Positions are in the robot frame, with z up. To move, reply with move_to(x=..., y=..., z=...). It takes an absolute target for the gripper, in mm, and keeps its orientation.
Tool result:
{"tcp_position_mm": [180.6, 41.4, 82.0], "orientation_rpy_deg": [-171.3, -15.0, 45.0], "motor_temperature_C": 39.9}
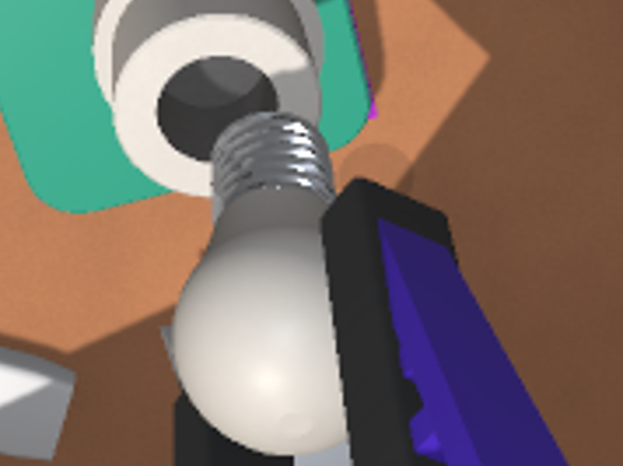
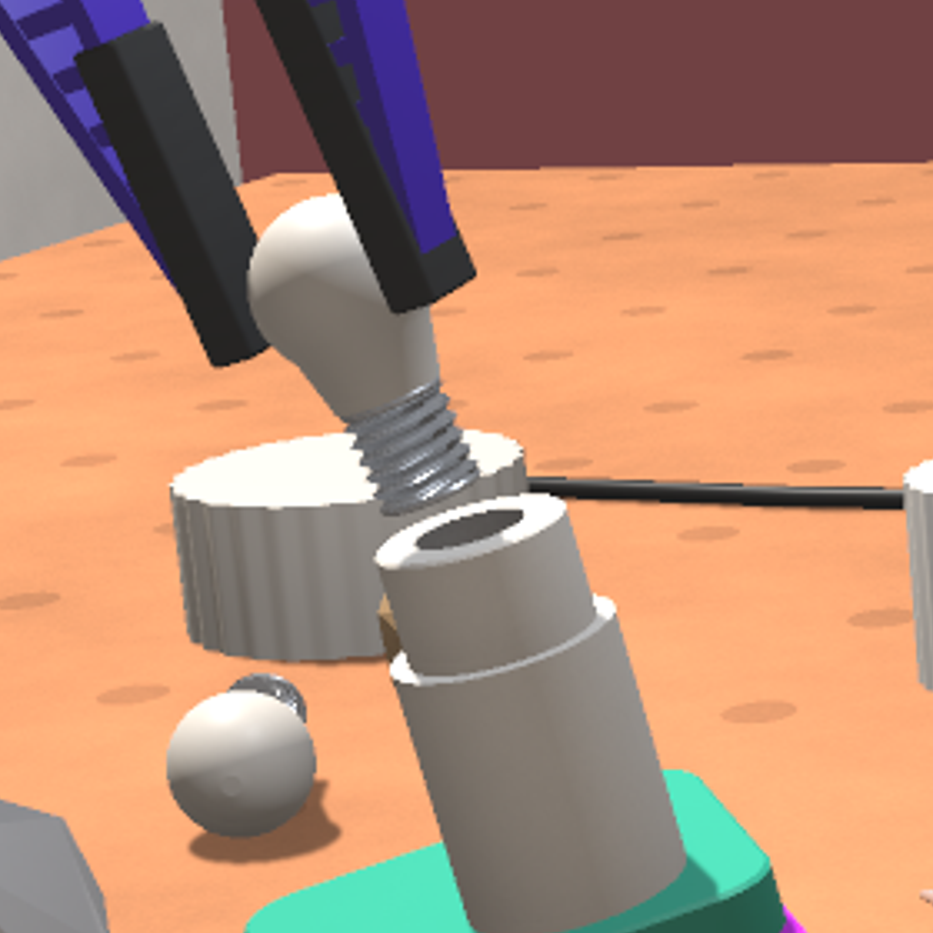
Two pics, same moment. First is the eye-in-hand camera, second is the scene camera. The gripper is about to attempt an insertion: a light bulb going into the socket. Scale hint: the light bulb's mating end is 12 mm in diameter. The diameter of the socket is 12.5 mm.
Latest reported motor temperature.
39.9 C
